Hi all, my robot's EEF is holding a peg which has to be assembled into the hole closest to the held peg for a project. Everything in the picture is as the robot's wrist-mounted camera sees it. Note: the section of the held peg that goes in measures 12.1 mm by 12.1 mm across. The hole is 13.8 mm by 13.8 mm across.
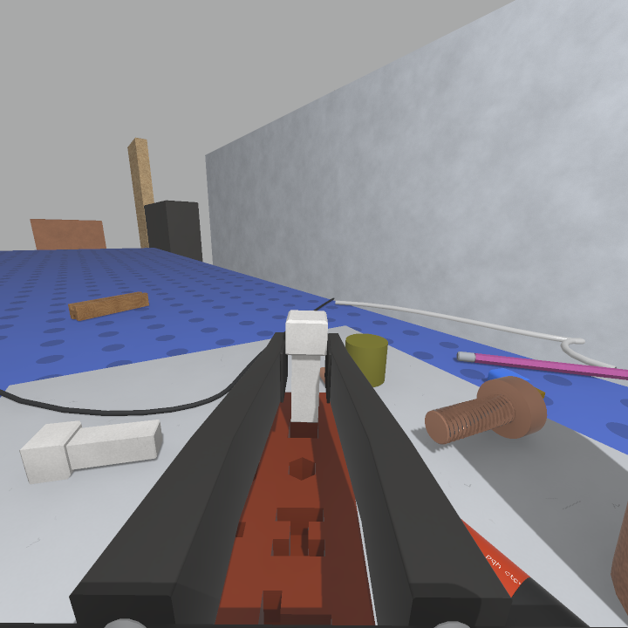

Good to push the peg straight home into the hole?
Yes. It's lined up and straight, so push it straight in.
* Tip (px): (304, 415)
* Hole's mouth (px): (303, 427)
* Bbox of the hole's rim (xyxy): [288, 418, 318, 437]
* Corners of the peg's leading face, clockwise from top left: (293, 408), (316, 408), (316, 422), (292, 422)
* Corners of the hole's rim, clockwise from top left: (290, 418), (317, 418), (318, 437), (288, 437)
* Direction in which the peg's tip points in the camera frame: [-0.03, 0.96, 0.27]
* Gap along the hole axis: 6.5 mm
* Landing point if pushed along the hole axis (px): (304, 426)
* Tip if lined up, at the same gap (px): (303, 415)
